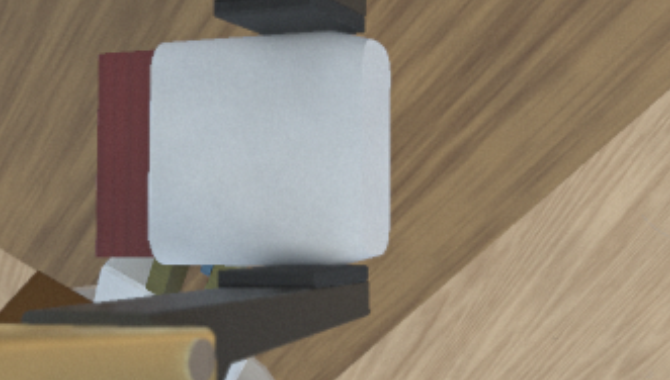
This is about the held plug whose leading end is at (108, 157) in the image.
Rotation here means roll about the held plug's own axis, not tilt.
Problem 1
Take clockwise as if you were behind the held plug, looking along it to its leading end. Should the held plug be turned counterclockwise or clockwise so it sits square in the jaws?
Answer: Counterclockwise
